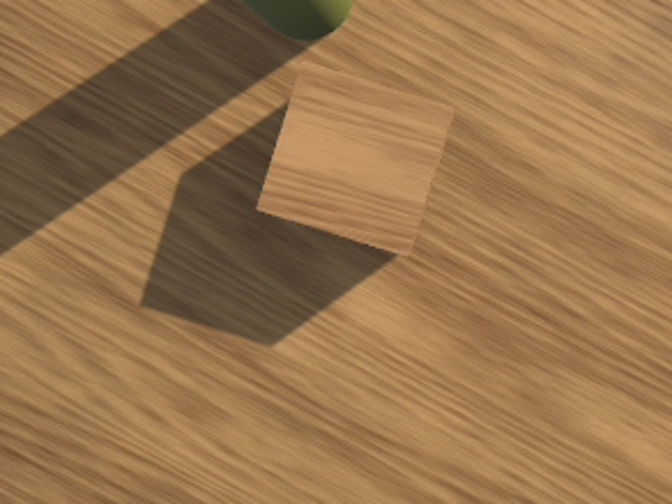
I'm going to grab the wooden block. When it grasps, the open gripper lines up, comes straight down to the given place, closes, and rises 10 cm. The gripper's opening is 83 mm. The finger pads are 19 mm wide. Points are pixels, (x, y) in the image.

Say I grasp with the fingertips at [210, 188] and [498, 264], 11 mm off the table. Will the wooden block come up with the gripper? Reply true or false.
true
